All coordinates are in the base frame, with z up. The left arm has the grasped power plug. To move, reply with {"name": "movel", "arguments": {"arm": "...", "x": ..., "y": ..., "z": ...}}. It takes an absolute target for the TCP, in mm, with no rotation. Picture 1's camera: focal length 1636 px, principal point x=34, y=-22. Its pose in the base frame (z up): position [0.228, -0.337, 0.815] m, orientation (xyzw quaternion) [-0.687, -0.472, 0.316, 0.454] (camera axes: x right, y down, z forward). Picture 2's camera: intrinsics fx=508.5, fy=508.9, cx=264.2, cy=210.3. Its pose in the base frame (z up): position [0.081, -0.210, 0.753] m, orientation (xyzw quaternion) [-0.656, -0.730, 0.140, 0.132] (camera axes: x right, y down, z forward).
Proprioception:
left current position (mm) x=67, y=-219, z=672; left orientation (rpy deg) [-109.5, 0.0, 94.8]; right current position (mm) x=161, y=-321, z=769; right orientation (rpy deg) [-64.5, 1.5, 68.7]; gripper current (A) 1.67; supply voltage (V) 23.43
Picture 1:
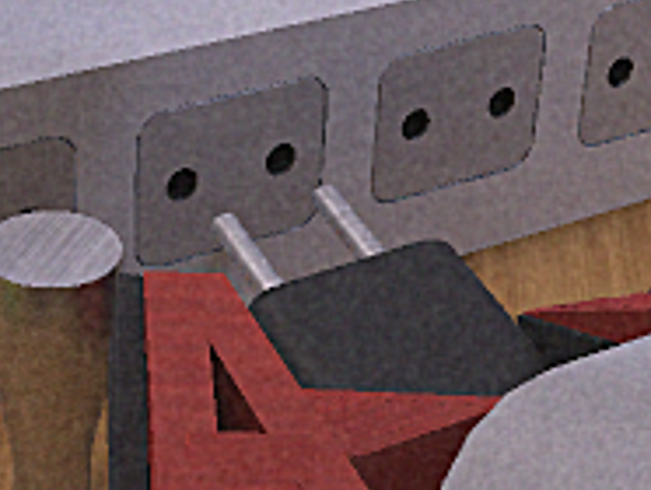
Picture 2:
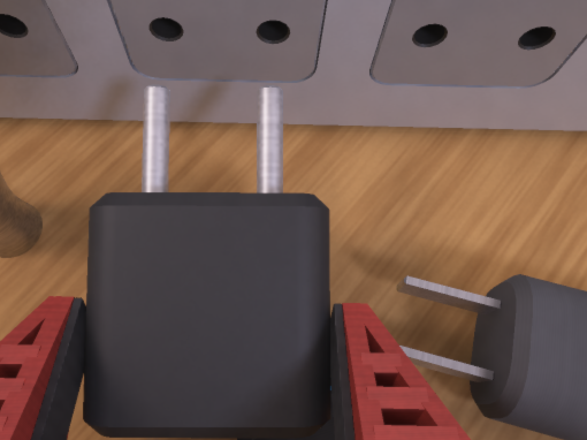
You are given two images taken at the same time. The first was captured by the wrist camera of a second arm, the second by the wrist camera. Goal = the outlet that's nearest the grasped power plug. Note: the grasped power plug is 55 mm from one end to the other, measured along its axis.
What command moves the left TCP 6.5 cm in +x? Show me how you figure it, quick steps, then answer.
Now at x=67, y=-219, z=672
Move by x=65, y=0, z=0
x: 67 + 65 = 132
y: -219 + 0 = -219
z: 672 + 0 = 672
Answer: {"name": "movel", "arguments": {"arm": "left", "x": 132, "y": -219, "z": 672}}
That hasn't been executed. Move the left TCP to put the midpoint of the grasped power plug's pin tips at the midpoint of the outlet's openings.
{"name": "movel", "arguments": {"arm": "left", "x": 55, "y": -220, "z": 672}}
